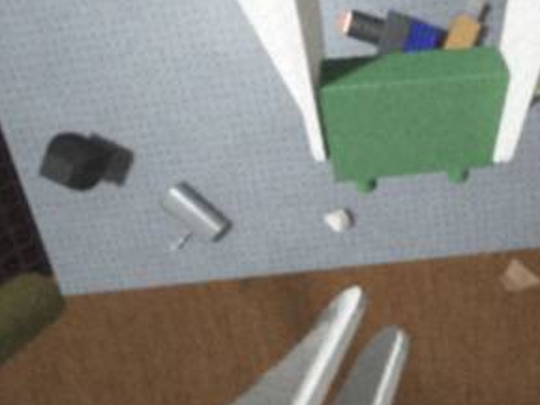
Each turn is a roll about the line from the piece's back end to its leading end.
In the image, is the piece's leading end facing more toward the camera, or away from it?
away
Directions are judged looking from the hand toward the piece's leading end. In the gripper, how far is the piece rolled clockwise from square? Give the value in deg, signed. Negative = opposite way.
-7
